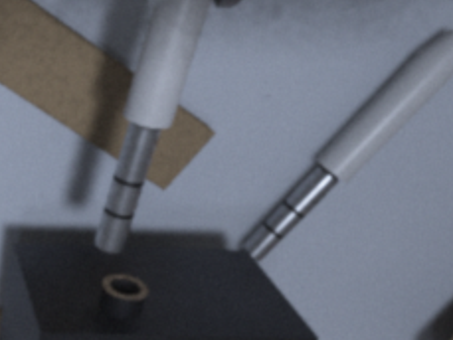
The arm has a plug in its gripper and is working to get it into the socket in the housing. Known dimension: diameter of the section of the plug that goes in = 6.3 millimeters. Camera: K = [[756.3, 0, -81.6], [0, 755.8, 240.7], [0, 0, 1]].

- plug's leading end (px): (107, 248)
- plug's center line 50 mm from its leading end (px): (178, 17)
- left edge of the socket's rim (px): (109, 283)
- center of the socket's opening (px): (125, 286)
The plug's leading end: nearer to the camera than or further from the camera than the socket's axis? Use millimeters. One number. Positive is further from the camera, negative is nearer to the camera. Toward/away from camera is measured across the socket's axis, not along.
3.4
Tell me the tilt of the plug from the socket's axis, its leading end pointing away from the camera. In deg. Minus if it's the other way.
-1.5
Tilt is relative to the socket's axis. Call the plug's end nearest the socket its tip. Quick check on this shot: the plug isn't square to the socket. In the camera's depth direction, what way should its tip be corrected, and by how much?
Away from the camera, 1.5°
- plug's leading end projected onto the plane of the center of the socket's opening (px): (102, 273)
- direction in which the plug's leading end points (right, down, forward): [-0.13, 0.86, 0.50]
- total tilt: 3.8°
